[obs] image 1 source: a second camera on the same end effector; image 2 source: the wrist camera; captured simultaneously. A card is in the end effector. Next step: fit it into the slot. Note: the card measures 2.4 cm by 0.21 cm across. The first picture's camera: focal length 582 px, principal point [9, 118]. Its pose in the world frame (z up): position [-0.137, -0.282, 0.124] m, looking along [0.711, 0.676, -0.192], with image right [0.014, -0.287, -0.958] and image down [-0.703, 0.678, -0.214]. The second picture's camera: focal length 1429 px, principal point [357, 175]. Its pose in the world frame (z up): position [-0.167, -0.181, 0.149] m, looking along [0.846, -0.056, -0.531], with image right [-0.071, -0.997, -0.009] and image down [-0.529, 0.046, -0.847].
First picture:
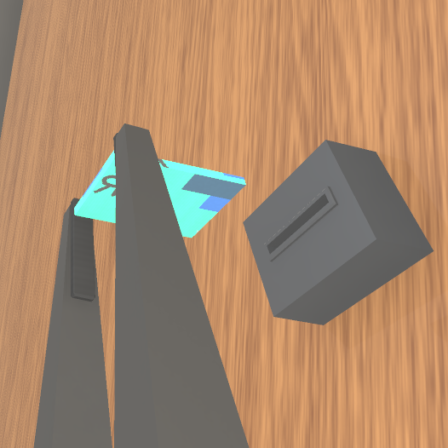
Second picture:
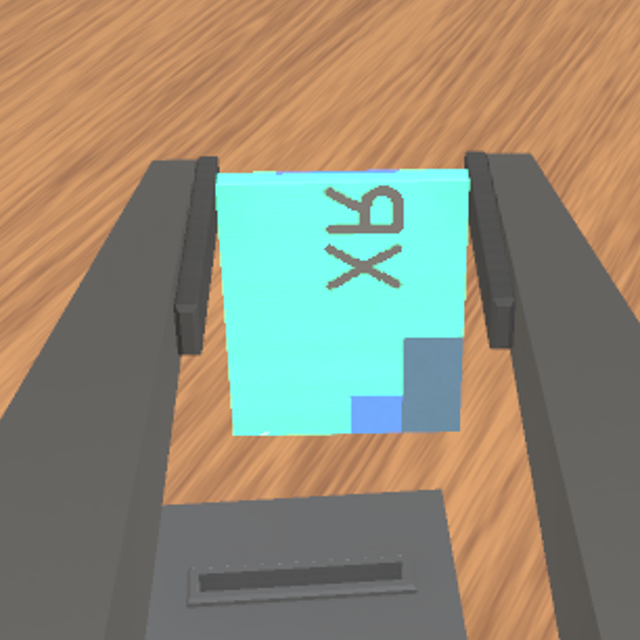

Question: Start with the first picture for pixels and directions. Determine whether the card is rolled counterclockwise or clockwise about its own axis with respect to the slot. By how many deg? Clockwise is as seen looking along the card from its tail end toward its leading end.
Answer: Clockwise, 3 degrees
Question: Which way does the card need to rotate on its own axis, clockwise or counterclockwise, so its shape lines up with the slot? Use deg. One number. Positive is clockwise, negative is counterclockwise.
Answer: -3
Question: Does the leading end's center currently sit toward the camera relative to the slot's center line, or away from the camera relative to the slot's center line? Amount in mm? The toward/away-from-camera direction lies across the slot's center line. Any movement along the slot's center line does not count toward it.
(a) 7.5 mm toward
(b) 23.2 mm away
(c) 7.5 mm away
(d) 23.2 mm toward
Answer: a
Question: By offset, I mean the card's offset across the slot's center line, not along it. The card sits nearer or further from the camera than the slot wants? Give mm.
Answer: Nearer, 7.5 mm.
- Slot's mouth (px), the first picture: [295, 225]
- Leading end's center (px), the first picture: [217, 209]
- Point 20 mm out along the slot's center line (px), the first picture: [228, 211]
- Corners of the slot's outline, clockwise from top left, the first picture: [266, 245], [324, 193], [328, 202], [269, 254]
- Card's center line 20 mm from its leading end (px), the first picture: [140, 193]
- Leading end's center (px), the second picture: [346, 428]
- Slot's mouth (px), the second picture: [301, 576]
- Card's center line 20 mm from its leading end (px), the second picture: [344, 277]
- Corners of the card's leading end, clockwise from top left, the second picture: [234, 424], [458, 419], [459, 432], [233, 437]
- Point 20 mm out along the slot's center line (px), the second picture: [295, 453]
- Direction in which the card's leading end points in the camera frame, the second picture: [0.01, 0.85, 0.53]
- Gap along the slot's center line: 27.9 mm
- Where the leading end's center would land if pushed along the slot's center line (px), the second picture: [349, 606]
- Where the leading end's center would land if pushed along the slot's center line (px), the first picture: [316, 230]
